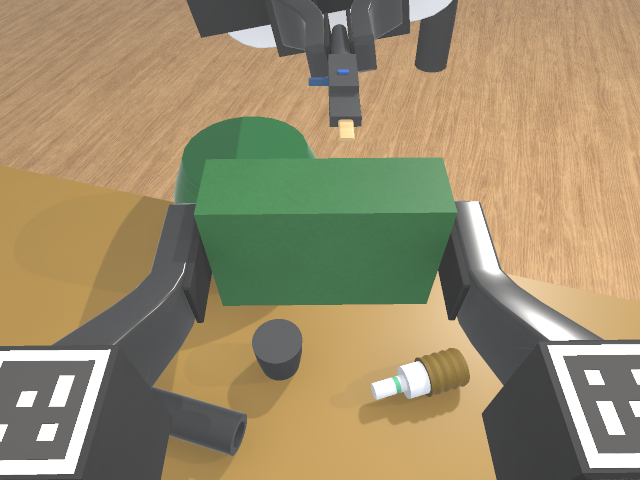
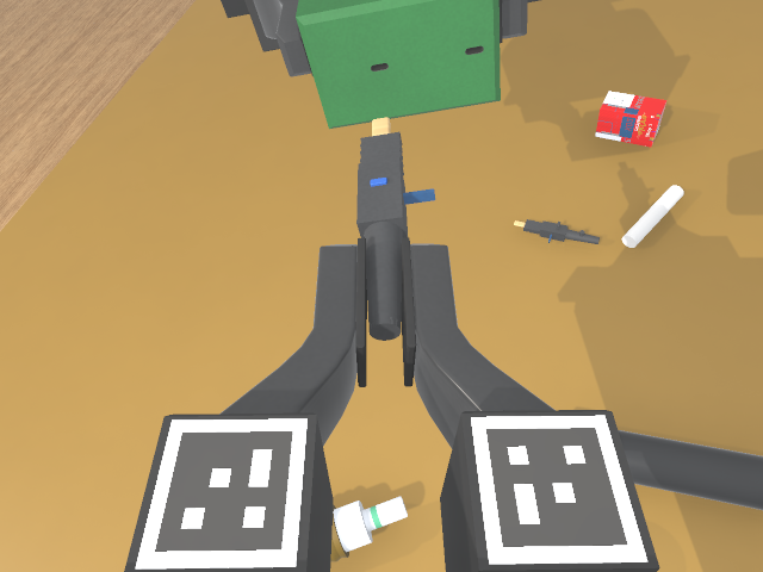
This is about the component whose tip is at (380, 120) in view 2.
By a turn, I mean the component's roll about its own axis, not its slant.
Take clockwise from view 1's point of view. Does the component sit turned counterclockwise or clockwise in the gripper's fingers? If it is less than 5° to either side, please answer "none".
clockwise
